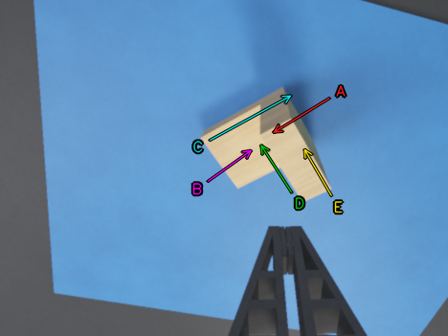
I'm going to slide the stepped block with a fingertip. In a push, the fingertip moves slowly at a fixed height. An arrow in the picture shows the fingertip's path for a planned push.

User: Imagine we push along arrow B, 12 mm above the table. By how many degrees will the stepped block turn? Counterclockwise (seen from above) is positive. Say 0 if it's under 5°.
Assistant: 0
